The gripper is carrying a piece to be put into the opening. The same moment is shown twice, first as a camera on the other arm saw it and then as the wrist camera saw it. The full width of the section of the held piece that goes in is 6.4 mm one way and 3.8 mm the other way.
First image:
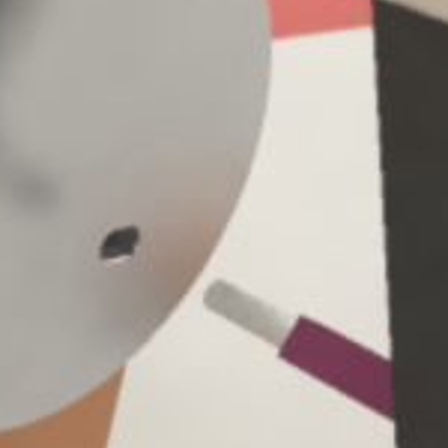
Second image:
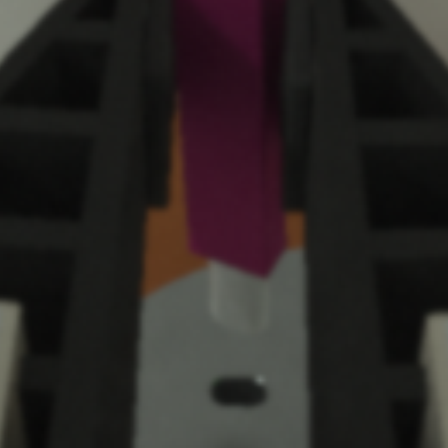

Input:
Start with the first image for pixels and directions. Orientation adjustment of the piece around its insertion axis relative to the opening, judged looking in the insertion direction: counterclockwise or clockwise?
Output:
counterclockwise
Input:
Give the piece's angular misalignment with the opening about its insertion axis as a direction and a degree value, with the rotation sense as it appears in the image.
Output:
clockwise 26.0 deg
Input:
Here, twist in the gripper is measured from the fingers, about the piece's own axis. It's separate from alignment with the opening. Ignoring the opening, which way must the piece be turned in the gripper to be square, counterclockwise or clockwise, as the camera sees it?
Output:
It must be turned counterclockwise in the gripper.
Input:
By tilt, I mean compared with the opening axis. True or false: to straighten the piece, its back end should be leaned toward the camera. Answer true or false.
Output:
true
